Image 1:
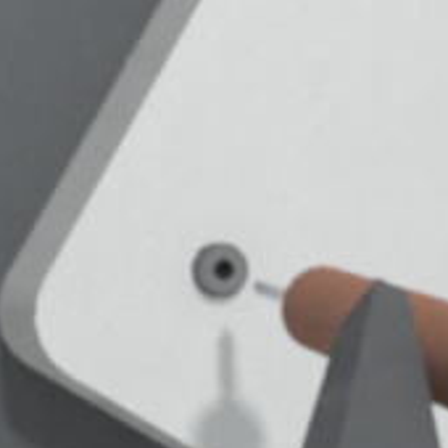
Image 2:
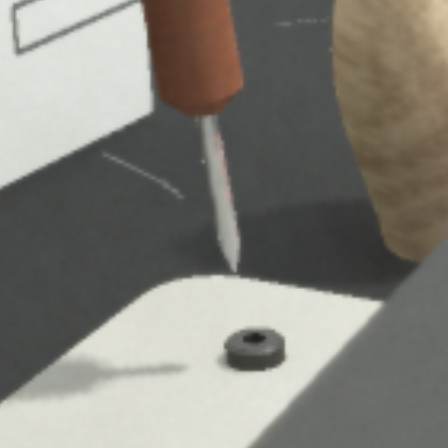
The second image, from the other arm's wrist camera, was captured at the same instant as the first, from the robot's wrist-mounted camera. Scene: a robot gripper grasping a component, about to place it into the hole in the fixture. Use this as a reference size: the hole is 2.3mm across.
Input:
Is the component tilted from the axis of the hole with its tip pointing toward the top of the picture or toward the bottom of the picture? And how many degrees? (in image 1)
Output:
up, 6°
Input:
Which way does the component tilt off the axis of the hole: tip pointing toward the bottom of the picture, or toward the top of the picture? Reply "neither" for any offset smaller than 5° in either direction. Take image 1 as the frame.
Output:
up
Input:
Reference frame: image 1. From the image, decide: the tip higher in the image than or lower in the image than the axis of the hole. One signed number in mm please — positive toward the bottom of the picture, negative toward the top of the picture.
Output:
1.4
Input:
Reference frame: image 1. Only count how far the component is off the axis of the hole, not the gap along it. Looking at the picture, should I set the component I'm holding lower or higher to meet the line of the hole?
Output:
higher
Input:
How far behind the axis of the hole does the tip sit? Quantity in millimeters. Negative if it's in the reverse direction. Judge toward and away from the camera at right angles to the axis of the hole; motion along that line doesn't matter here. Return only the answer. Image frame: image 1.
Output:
0.5
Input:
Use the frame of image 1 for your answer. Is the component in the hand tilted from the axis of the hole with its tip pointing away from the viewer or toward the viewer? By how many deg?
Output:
away, 1°
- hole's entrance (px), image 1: x=224, y=269
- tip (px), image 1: x=254, y=284
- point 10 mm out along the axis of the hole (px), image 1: x=258, y=270
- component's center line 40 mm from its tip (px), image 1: x=426, y=346
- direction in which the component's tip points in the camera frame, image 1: [-0.19, -0.06, 0.98]
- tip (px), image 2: x=234, y=271
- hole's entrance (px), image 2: x=254, y=338
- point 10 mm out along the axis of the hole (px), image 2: x=248, y=242
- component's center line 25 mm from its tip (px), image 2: x=188, y=20
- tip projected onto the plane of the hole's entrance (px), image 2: x=239, y=341
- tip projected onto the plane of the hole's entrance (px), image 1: x=229, y=283
